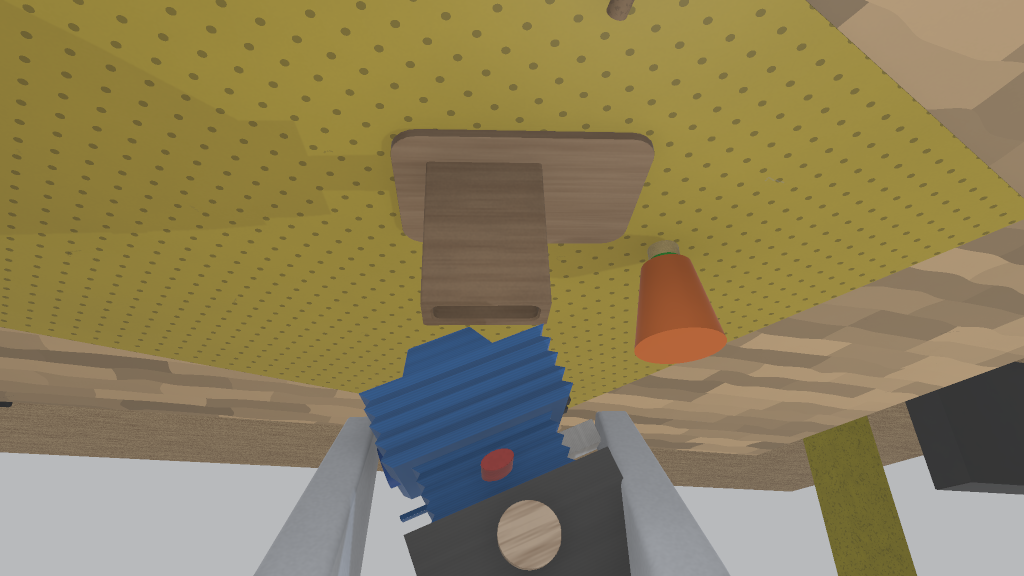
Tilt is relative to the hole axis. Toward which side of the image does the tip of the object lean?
Left
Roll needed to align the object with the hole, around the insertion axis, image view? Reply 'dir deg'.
cw 2
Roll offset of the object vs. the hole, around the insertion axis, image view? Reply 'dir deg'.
ccw 2
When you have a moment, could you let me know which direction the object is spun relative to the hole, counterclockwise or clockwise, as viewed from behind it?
Counterclockwise
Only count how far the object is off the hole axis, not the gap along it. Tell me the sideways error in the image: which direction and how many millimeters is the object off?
Left, 11.4 mm
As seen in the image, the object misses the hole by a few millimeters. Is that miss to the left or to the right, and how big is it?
To the left, 11.4 mm
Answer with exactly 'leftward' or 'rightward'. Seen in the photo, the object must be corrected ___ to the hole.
rightward
